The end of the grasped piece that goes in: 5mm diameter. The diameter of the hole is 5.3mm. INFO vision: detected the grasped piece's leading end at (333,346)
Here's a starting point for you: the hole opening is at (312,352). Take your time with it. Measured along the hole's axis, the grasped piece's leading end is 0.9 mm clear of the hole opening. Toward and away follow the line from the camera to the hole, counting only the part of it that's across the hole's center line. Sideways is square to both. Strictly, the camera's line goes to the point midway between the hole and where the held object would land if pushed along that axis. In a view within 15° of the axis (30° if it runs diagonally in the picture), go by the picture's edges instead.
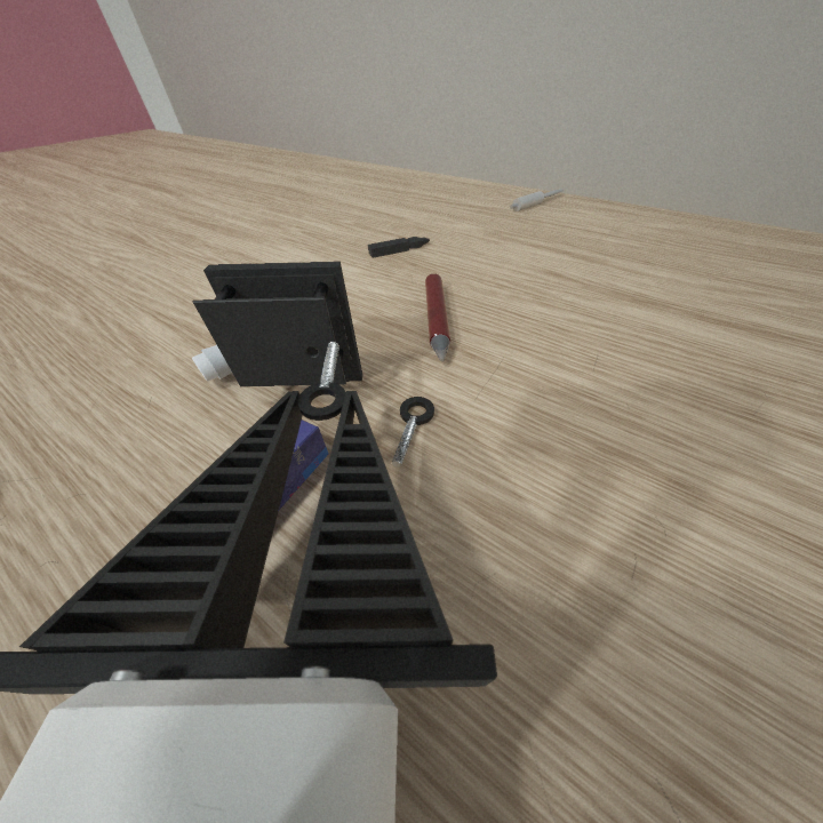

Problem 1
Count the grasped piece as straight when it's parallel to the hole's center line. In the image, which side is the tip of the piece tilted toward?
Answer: Left

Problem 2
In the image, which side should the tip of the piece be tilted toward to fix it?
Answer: Right

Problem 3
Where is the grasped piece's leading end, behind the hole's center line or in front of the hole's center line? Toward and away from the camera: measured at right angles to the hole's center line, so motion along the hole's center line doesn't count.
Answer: in front

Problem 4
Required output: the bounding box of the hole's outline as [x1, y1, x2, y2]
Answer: [306, 347, 317, 357]

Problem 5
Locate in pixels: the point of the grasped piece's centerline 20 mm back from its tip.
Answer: (327,375)

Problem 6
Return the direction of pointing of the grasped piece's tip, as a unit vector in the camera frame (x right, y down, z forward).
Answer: [-0.06, -0.73, 0.68]

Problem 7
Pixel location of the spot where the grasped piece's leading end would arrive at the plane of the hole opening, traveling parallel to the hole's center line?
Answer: (333,344)
